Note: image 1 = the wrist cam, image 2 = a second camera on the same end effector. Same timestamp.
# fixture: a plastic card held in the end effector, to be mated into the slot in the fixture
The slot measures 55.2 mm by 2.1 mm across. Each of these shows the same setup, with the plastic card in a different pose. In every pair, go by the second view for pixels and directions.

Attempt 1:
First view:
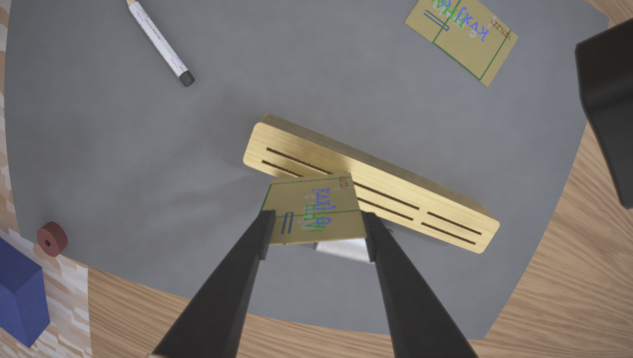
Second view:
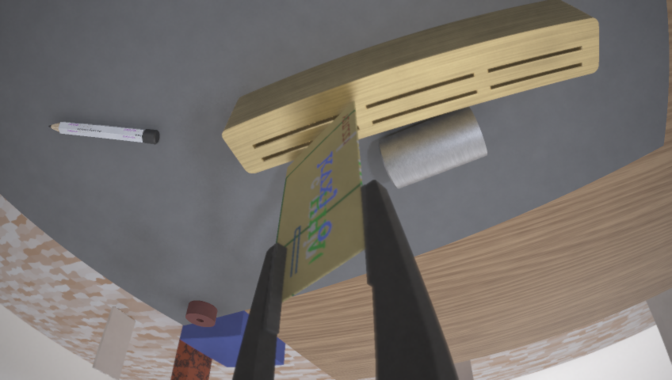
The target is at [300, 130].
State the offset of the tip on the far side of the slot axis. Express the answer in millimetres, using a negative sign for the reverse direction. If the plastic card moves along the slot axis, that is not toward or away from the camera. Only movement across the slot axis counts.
+2
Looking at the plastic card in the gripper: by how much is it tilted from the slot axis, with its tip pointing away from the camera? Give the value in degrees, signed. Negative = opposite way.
0
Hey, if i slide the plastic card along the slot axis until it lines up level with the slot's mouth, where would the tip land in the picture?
[318, 135]
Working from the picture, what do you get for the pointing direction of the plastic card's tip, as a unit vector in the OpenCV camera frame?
[0.00, -0.68, 0.73]

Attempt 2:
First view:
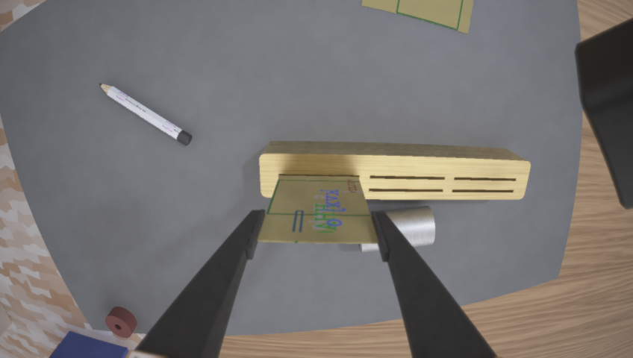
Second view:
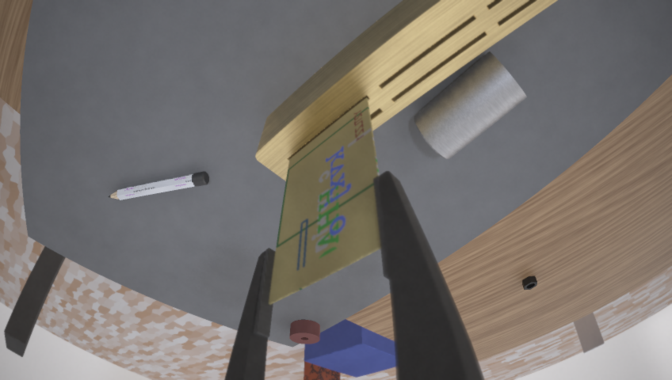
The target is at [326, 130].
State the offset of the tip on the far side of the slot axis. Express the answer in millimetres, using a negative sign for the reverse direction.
0
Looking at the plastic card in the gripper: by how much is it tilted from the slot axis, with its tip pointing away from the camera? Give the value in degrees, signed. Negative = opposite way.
0
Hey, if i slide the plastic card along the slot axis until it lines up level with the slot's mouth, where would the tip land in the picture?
[326, 130]
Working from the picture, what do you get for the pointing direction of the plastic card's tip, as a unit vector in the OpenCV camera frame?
[0.00, -0.68, 0.73]

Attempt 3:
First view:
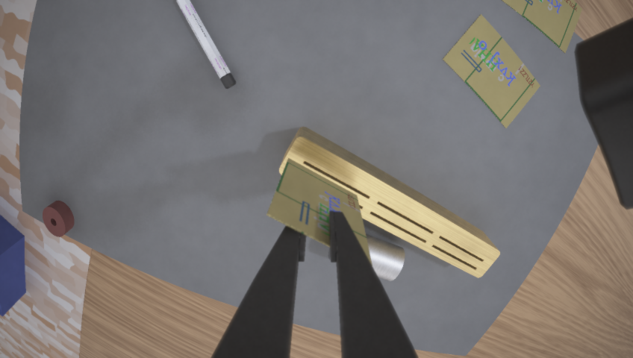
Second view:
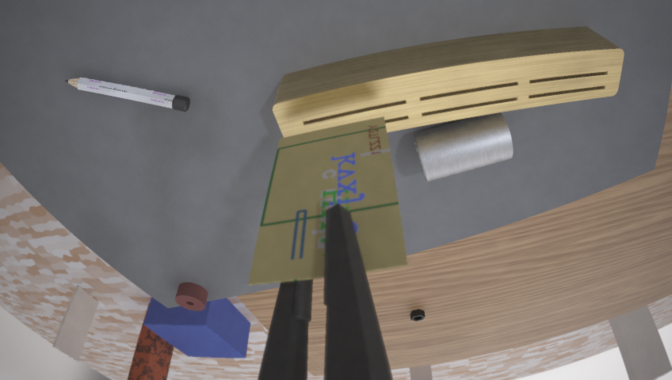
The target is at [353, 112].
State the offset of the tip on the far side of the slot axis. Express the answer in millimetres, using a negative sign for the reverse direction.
+2
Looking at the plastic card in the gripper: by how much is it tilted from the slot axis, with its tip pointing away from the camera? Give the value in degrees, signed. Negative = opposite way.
0
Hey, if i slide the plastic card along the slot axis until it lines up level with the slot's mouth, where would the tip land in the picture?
[331, 117]
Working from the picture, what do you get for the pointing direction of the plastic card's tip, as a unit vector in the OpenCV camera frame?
[0.02, -0.69, 0.73]

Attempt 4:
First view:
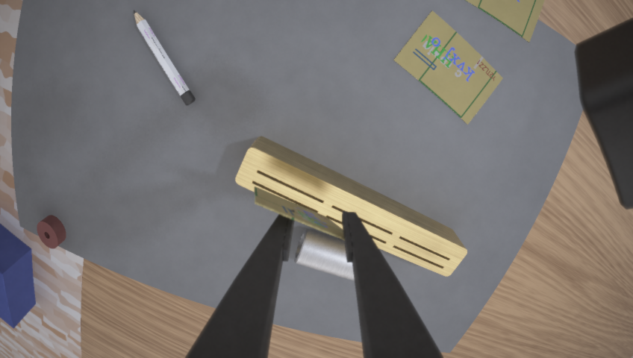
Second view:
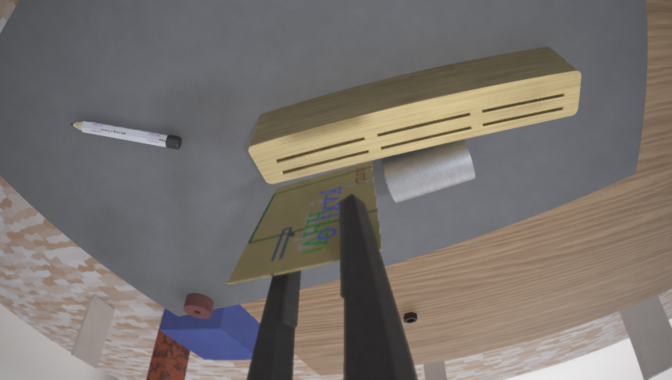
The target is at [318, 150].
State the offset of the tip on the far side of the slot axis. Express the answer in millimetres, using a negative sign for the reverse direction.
0
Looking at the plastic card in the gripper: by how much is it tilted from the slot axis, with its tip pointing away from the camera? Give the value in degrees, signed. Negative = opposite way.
+20
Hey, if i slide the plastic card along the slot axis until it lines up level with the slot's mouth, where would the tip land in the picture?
[323, 151]
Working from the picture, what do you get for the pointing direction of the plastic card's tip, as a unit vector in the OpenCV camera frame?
[0.05, -0.39, 0.92]
